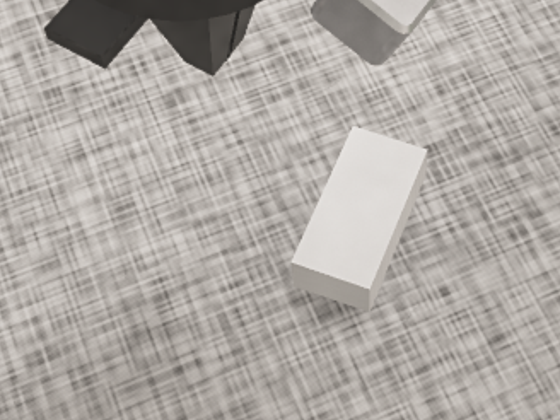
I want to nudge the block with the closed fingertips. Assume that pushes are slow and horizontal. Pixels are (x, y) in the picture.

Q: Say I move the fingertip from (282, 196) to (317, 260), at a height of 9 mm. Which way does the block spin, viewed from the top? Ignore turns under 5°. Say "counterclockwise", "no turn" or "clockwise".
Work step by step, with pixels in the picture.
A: In the picture, it goes mostly down.
The center of mass is at (361, 217).
The push's line passes left of the center of mass.
Pushing down, left of the center of mass, turns it counterclockwise.
Answer: counterclockwise
